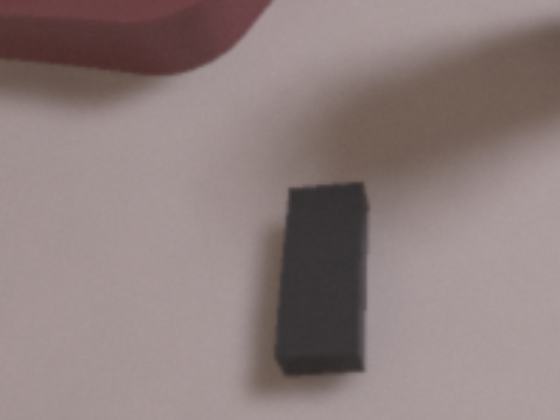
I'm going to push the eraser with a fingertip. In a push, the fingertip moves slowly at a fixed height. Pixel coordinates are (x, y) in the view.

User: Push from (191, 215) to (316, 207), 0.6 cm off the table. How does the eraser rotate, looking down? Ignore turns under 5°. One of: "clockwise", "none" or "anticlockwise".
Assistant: clockwise
